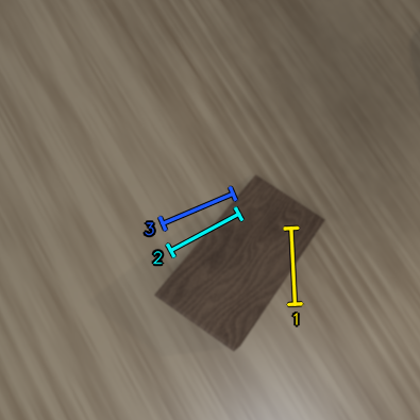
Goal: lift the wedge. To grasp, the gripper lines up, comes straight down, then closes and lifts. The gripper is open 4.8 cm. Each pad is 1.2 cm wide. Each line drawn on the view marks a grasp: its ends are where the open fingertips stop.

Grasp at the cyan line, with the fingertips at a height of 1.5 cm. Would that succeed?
No
